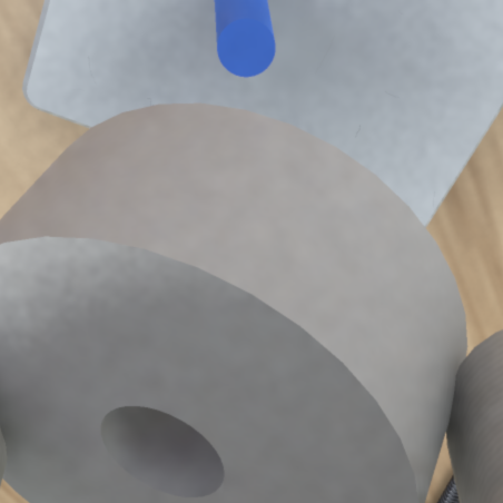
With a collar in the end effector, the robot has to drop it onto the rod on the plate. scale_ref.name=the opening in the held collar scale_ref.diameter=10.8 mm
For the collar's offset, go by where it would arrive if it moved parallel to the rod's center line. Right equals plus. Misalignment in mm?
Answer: -3.1 mm
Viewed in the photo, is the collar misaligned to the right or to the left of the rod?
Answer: Left
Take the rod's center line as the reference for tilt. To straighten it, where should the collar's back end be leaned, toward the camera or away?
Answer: It should be leaned toward the camera.
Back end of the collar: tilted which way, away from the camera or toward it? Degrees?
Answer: Away from the camera, 4°
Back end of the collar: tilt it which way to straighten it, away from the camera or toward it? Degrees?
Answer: Toward the camera, 4°
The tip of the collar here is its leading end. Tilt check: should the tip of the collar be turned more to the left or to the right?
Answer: left
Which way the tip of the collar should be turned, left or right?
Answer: It should be turned to the left.
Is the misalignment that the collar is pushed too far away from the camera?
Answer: Yes
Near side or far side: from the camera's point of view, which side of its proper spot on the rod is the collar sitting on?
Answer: Far side
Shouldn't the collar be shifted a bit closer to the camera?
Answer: Yes
